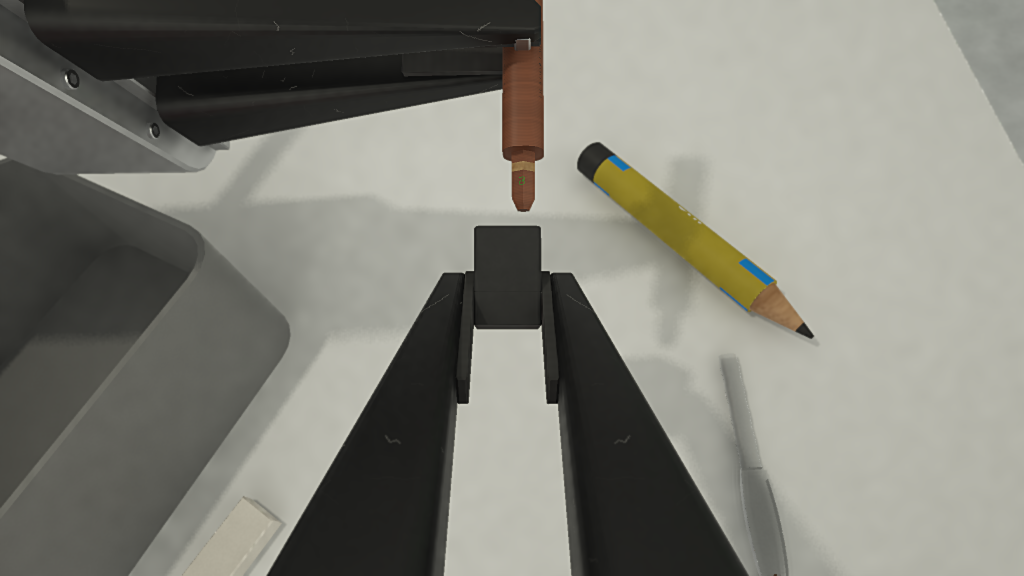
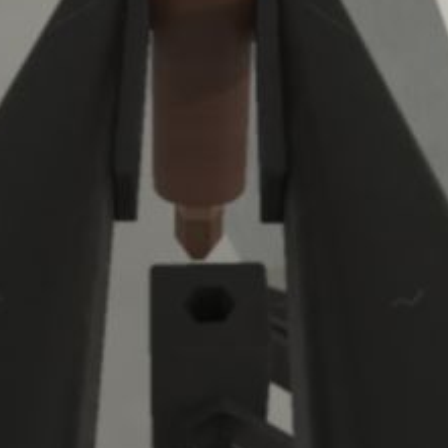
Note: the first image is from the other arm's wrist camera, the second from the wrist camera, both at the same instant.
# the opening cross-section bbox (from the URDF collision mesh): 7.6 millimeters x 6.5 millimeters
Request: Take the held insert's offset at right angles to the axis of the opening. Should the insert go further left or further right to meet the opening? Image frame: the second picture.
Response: right
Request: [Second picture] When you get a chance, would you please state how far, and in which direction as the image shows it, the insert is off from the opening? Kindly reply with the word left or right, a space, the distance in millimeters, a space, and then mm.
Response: left 1.8 mm
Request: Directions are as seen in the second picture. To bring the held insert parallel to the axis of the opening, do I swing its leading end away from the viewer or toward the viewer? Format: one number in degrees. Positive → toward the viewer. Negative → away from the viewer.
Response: 0.0
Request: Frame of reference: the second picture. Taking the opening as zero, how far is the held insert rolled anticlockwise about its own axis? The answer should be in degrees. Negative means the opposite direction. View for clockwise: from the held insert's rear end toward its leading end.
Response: -2.6
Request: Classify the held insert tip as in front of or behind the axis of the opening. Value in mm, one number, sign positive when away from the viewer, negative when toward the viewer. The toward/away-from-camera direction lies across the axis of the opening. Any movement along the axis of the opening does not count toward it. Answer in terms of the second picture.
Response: 4.0
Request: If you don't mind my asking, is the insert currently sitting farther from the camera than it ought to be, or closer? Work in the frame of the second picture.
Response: farther
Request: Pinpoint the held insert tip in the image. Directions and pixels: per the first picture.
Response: (523, 210)
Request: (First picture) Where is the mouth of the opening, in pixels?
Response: (507, 232)
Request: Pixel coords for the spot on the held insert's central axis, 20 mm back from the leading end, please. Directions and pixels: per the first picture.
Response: (523, 135)
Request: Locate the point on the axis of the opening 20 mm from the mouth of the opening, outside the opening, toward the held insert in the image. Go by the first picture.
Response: (507, 156)
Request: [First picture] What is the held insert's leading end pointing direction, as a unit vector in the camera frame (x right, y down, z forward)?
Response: [0.00, 0.99, -0.11]
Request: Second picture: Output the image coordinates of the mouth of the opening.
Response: (209, 303)
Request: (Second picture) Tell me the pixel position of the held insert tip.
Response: (198, 252)
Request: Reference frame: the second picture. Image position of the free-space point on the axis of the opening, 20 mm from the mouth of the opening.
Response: (212, 204)
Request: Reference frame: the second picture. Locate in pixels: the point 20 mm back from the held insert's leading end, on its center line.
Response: (199, 149)
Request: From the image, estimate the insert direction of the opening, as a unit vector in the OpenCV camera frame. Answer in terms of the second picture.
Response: [-0.03, 0.79, 0.61]
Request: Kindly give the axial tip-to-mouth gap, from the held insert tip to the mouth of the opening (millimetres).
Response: 6.2
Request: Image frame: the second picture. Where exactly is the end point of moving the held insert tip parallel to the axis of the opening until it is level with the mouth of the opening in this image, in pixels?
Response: (197, 282)
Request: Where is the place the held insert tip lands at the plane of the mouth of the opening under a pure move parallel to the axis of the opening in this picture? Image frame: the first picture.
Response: (523, 234)
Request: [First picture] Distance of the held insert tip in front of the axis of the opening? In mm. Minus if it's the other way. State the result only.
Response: -1.6
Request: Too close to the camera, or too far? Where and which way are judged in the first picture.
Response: Too far.
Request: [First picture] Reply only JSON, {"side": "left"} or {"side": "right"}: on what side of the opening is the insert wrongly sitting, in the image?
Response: {"side": "right"}
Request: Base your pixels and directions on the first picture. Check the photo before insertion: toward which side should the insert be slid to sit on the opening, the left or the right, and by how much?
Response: The left, 4.0 mm
